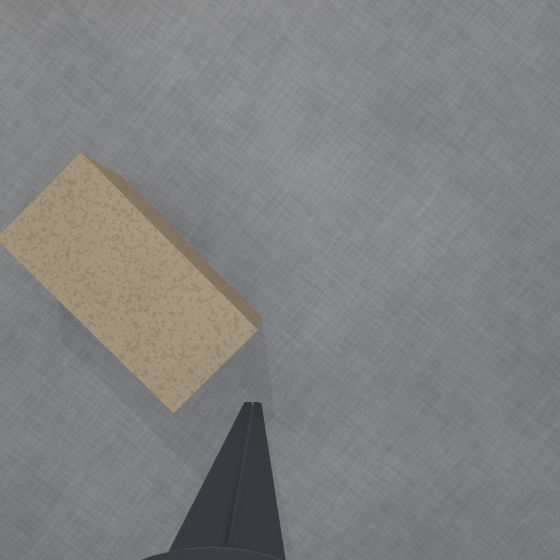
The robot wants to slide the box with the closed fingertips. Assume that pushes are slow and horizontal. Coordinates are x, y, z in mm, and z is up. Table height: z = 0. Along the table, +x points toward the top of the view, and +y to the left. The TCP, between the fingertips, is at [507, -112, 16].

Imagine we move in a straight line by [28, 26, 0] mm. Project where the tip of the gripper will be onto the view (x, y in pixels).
[194, 350]

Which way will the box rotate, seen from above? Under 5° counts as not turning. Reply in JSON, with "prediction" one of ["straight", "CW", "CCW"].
{"prediction": "straight"}
